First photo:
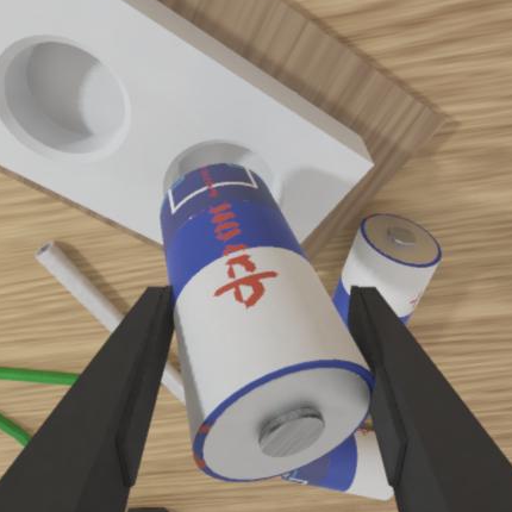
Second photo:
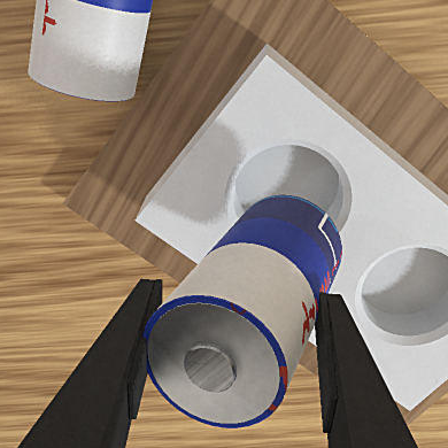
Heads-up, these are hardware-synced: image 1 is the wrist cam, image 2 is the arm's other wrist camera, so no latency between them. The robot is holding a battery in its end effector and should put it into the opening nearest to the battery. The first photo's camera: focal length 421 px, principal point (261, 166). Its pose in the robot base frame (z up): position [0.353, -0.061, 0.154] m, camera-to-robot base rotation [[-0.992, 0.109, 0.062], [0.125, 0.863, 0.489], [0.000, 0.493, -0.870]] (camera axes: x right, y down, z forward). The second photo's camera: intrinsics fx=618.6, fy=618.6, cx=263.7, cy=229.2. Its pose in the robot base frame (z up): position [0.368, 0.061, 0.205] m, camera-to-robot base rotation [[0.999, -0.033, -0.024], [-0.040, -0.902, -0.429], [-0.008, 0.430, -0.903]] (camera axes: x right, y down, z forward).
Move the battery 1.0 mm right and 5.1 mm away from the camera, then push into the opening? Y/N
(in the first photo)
No. Swing the battery's back end 16° left, pivoting on its leading end. Then make that move, and slide it straight in.
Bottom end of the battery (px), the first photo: (217, 211)
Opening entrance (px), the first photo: (223, 194)
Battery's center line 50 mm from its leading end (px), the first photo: (290, 428)
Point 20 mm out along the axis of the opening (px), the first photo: (217, 242)
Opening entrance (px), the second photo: (288, 200)
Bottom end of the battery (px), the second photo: (288, 246)
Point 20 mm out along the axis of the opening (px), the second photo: (290, 235)
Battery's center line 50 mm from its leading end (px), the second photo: (211, 365)
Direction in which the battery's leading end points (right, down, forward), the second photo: [0.29, -0.37, 0.88]
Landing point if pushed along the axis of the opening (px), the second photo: (286, 219)
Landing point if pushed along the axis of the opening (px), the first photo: (222, 177)
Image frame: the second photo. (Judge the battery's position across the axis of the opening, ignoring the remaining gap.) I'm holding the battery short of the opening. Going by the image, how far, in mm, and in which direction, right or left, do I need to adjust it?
0.7 mm, right
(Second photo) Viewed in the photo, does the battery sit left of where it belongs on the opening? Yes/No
Yes
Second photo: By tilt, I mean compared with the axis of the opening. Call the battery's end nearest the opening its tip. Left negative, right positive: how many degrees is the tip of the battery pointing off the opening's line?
16°
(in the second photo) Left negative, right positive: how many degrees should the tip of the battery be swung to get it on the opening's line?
-16°
